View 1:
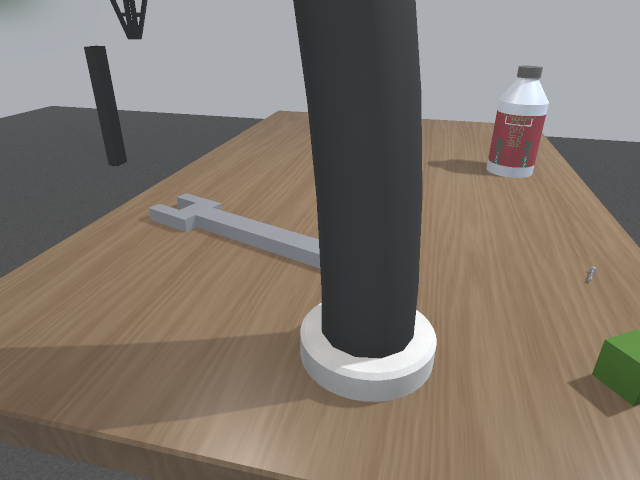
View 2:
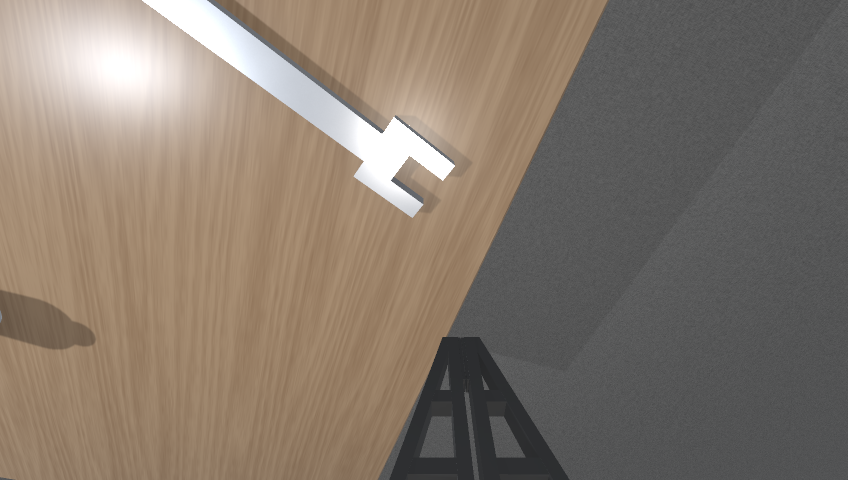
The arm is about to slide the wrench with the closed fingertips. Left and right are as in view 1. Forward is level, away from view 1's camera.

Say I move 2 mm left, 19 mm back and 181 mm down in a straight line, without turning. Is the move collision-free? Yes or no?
No
